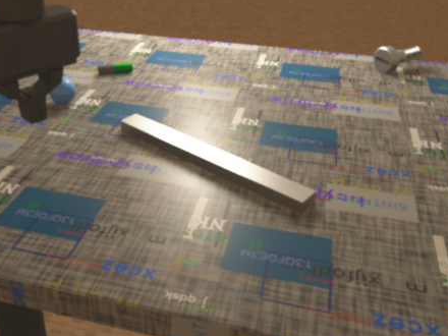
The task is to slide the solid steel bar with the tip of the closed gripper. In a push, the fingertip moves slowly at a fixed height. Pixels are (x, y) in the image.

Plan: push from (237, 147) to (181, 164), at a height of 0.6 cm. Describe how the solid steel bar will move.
It slides along with almost no turn.
